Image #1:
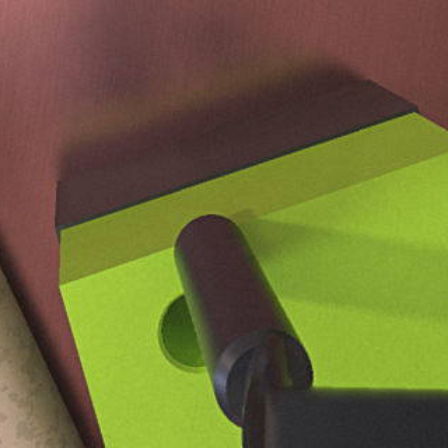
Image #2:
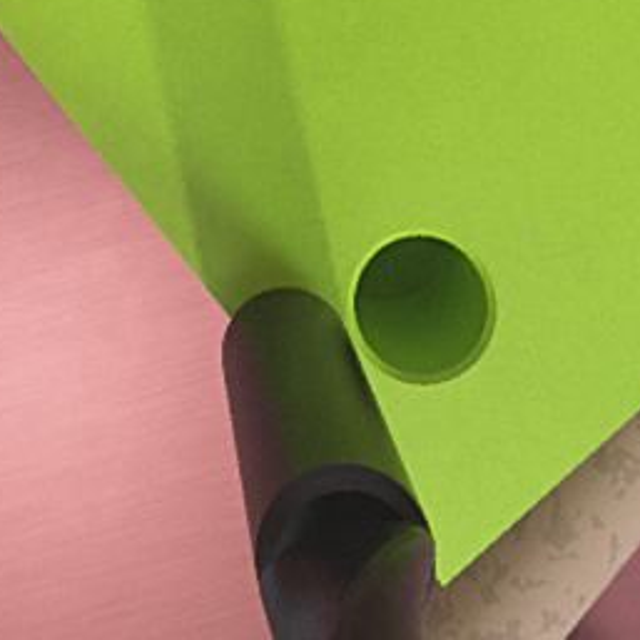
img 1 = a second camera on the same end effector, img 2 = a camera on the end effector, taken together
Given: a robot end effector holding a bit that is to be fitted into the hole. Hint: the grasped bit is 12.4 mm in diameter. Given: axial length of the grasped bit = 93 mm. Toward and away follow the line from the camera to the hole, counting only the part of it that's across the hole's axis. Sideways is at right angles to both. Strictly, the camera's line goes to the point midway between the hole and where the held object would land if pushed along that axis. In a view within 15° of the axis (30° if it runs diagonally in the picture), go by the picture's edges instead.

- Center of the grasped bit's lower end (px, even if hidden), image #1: [209, 248]
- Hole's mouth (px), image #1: [199, 330]
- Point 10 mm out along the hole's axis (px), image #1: [209, 361]
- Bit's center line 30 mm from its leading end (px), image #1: [245, 336]
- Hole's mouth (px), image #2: [422, 306]
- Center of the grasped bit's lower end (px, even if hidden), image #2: [285, 350]
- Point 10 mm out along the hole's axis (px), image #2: [443, 342]
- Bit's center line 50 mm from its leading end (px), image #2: [365, 630]
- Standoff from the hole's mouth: 0 mm
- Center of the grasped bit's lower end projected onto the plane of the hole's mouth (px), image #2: [285, 350]
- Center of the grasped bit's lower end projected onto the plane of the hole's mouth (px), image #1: [209, 248]
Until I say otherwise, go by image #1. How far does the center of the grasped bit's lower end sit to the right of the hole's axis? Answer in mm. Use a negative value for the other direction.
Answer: 6
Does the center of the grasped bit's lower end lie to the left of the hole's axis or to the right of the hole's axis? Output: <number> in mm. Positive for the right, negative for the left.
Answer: 6
